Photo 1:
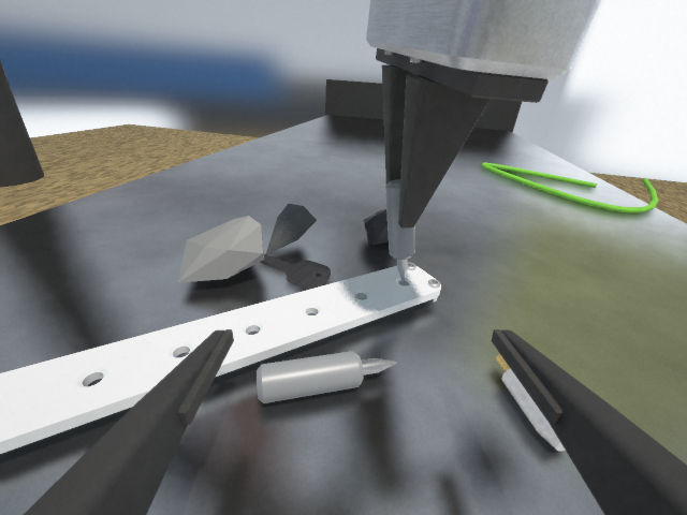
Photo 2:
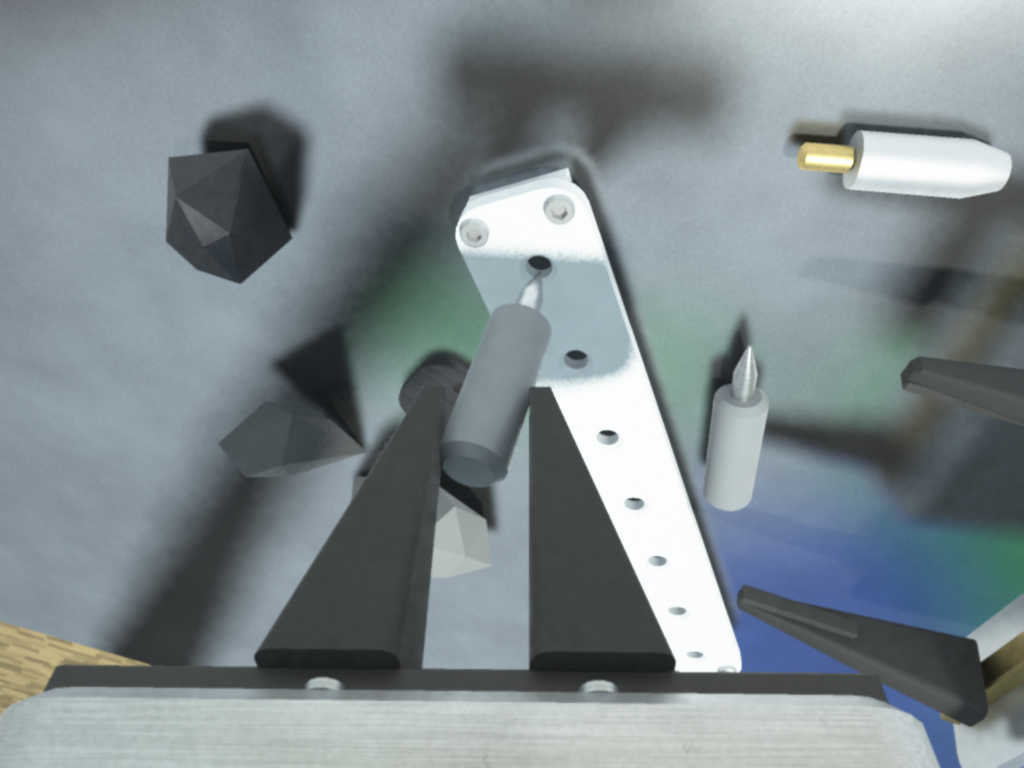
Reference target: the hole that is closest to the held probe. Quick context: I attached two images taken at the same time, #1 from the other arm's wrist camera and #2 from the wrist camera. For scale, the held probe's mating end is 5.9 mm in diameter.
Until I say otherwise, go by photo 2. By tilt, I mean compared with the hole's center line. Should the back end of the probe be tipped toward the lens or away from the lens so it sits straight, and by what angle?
Toward the lens, 10°
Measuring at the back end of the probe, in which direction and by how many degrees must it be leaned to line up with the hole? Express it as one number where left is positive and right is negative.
-6°
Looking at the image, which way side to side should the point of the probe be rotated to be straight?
Left
